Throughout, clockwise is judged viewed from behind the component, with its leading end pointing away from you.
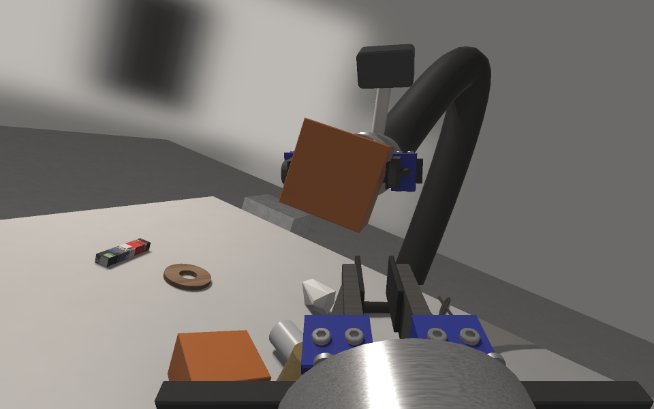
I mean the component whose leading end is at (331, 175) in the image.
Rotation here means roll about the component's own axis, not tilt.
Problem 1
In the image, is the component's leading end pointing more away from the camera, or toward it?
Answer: toward
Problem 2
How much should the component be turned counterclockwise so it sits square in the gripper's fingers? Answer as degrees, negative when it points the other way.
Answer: -18
